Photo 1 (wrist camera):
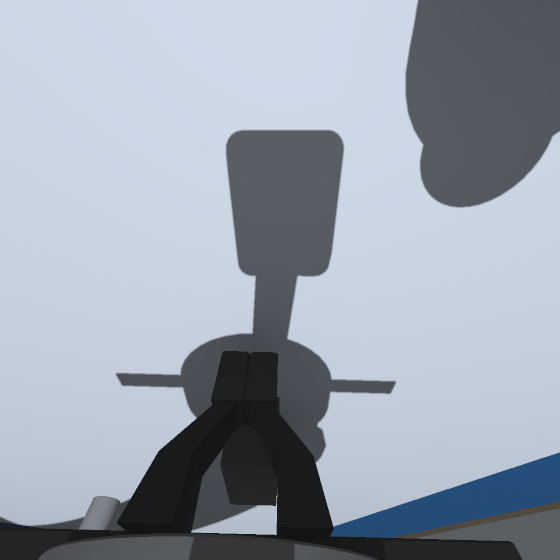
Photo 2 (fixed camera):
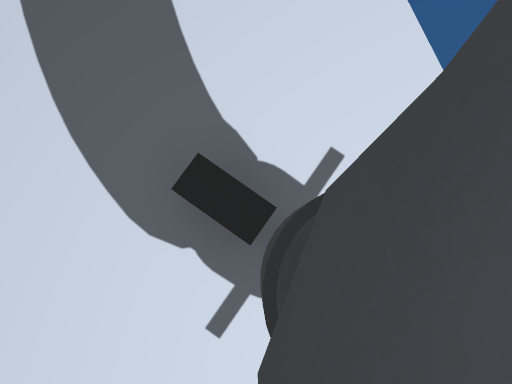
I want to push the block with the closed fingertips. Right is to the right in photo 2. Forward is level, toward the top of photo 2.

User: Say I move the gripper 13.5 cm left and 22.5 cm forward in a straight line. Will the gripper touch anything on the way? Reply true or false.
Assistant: true
